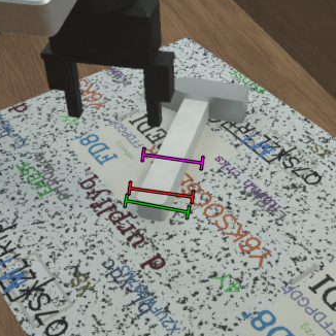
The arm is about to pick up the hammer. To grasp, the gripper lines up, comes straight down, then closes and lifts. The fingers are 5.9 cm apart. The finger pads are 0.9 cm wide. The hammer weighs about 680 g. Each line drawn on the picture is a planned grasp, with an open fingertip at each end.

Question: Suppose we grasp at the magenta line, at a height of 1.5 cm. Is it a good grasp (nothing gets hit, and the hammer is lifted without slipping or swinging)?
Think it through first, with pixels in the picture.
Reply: Open fingertips: [143, 154] and [202, 163]
Way in: clear.
The fingers overlap it by 0.8 cm from their tips.
Width at the pads: 2.6 cm
Once gripped, the pads press on it head-on.
Weight: about 680 g
Center of mass: [201, 102], 9.6 cm horizontally from the middle of where it's gripped
That's more twist than the pads can resist.
Answer: No
